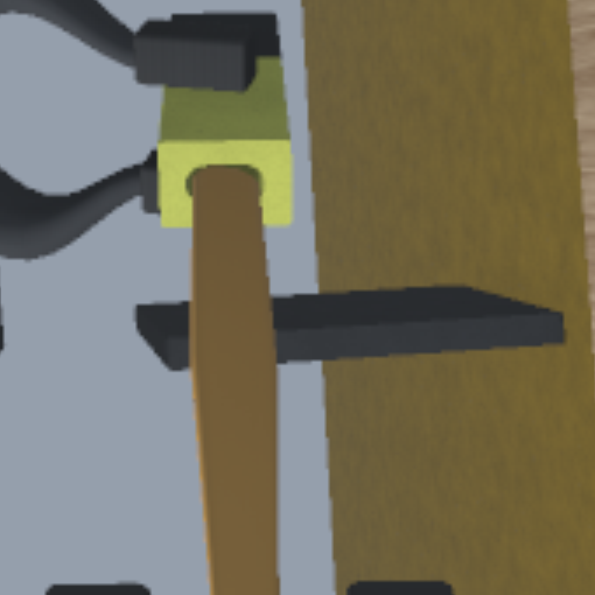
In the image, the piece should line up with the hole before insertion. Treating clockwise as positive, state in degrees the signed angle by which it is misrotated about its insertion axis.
+10.7°
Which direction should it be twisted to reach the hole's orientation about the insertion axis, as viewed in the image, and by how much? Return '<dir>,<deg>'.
counterclockwise,10.7
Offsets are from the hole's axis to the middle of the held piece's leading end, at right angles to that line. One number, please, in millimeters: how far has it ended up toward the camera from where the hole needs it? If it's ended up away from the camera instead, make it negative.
+2.3 mm
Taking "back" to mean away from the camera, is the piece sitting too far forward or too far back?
too far forward
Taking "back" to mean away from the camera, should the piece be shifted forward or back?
back
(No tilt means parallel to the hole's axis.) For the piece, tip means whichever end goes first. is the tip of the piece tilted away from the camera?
yes
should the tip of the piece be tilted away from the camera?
no
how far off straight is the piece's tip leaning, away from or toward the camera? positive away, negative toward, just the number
+2.0°
